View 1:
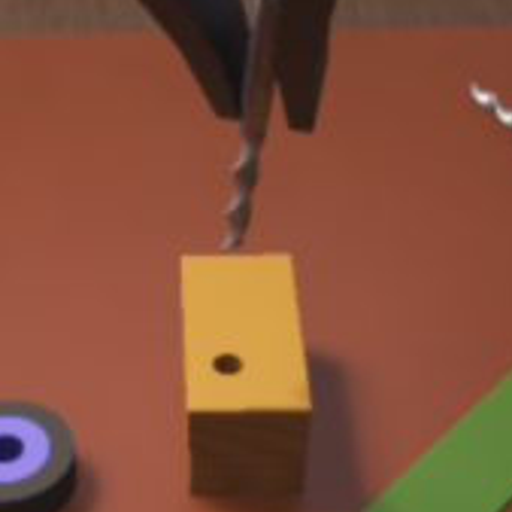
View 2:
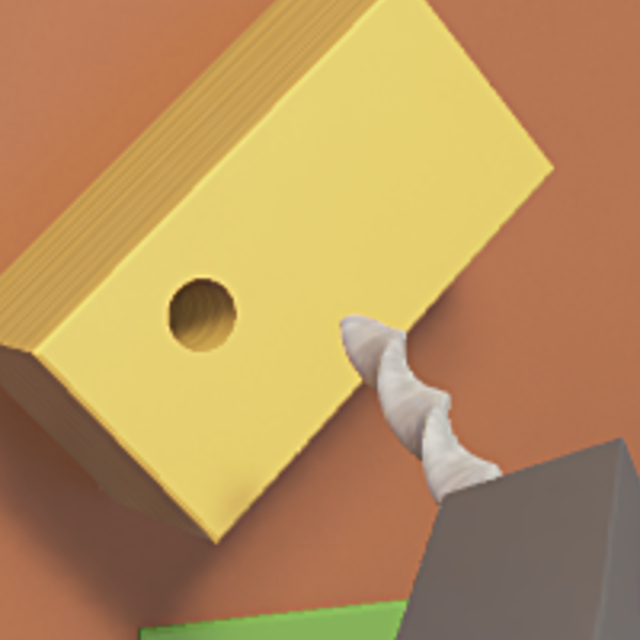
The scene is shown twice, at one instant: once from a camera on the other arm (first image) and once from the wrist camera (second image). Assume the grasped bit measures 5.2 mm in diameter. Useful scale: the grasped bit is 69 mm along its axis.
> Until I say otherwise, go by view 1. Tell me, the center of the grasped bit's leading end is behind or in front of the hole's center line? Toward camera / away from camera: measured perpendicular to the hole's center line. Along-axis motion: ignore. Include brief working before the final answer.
View 1: leading end at [233, 244], hole at [228, 364]
View 2: leading end at [367, 330], hole at [202, 315]
Let g be the gap along the axis, d the offset away from view 1's camera, and s the offset to the right in view 1
s ≈ 0.4 mm
In view 1 it looks 23.9 mm out along the axis: 0.75 g + 0.67 d = 23.9
In view 2 it looks -1.2 mm across the axis (down is positive): -0.78 d + 0.63 s = -1.2
Solving: g = 30.2 mm, d = 1.9 mm
Answer: Behind

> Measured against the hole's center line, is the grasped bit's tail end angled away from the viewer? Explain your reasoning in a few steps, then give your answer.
If it were straight, the grasped bit would be seen about 54° from end-on
It's seen about 33° from end-on
Its tail end leans 54 - 33 = 21° toward the viewer, so its leading end points away from the viewer
Answer: No

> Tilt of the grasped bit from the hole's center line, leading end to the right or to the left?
Left
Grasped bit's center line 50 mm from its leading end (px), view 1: [262, 72]
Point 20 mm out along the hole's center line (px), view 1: [229, 291]
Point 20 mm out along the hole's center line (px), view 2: [293, 332]
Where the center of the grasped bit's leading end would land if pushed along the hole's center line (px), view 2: [218, 305]
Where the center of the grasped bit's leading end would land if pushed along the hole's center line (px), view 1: [230, 358]

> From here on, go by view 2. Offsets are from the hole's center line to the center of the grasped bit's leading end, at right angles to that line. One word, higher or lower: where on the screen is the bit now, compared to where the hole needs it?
higher
